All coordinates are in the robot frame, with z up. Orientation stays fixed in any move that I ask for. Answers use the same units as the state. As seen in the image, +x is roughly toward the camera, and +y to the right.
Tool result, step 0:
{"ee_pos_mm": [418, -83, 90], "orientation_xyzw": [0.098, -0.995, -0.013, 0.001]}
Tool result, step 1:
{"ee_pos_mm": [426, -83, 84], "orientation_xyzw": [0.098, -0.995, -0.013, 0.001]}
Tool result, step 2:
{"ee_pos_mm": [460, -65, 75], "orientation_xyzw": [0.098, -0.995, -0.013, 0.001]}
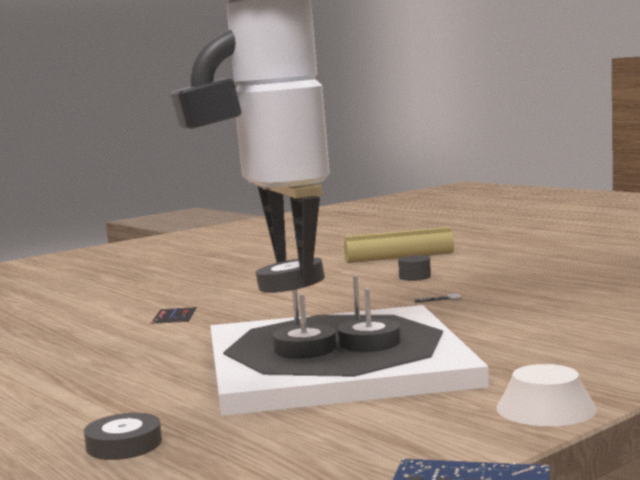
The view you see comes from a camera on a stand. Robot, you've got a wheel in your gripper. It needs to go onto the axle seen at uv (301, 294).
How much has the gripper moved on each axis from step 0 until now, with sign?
[42, 18, -15]
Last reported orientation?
[0.098, -0.995, -0.013, 0.001]
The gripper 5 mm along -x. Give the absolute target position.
[455, -65, 75]
